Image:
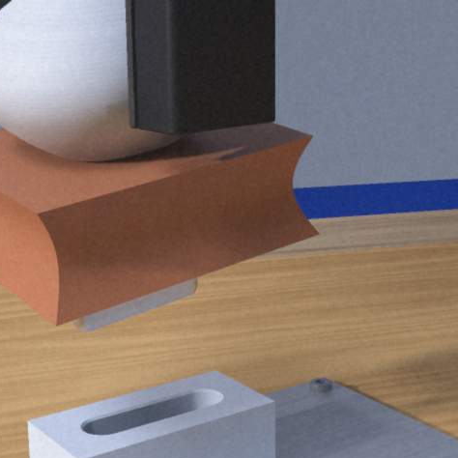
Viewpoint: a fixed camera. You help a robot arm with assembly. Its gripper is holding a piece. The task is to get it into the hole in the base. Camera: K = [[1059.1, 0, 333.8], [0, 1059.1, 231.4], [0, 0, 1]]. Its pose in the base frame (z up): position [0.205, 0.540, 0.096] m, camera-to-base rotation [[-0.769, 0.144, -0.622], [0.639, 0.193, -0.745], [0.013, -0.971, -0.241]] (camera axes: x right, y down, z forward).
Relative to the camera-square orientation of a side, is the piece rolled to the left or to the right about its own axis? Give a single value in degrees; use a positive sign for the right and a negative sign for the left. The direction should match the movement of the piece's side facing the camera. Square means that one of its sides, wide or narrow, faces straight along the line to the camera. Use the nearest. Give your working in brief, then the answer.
Across its bottom, its midline runs from (79, 329) to (192, 288)
Square to the camera, that would run from (73, 317) to (201, 298)
So it's rolled about 26° to the right
Final answer: 26

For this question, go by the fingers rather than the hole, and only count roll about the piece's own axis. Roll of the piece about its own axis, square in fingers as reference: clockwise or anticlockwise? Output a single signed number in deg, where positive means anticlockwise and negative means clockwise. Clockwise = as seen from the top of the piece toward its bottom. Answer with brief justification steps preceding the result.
Across its bottom, its midline runs from (79, 329) to (192, 288)
Square in the fingers, that would run from (85, 332) to (186, 286)
So it's rolled about 10° clockwise
Final answer: -10

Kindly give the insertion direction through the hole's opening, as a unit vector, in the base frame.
[0.00, 0.00, -1.00]

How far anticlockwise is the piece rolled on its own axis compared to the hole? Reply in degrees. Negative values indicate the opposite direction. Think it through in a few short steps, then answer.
Across its bottom, its midline runs from (79, 329) to (192, 288)
Matched to the hole, that would run from (80, 329) to (192, 288)
So it's rolled about 1° clockwise
Final answer: -1

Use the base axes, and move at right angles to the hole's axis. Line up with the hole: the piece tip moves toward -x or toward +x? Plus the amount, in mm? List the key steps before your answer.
Move to the right ≈ 2.4 mm, along [-0.87, 0.49, 0.00]
Move away from the viewer ≈ 1.2 mm, along [-0.49, -0.87, 0.00]
x: 2.4 × -0.87 + 1.2 × -0.49 = -2.7 mm
Final answer: 2.7 mm -x

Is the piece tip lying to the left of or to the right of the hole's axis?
left

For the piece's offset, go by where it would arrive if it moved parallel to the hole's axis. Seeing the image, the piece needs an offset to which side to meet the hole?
The right

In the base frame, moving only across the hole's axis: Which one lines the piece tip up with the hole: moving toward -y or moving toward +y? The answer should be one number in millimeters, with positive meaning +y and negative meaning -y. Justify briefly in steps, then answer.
Move to the right ≈ 2.4 mm, along [-0.87, 0.49, 0.00]
Move away from the viewer ≈ 1.2 mm, along [-0.49, -0.87, 0.00]
y: 2.4 × 0.49 + 1.2 × -0.87 = 0.1 mm
Final answer: 0.1

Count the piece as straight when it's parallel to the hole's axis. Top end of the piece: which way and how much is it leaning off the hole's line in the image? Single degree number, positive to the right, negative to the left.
-5°

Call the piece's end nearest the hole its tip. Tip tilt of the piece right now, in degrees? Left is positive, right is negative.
-5°

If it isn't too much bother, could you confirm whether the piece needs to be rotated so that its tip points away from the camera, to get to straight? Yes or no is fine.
No

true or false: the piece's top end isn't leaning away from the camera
true

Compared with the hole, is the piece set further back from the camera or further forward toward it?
Further forward

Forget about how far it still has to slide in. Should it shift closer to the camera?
No

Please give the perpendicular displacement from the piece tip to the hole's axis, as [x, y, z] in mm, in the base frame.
[-2.6, 0.1, 0.0]
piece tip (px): (138, 308)
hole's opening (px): (154, 410)
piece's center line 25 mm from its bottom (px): (119, 175)
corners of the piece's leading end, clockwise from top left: (74, 325), (186, 285), (198, 292), (85, 333)
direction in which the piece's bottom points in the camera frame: [0.05, 0.93, 0.37]

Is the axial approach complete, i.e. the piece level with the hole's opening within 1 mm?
no
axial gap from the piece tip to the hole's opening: 20.3 mm
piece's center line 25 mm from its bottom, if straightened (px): (133, 170)
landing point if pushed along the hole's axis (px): (141, 414)
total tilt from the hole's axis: 9°
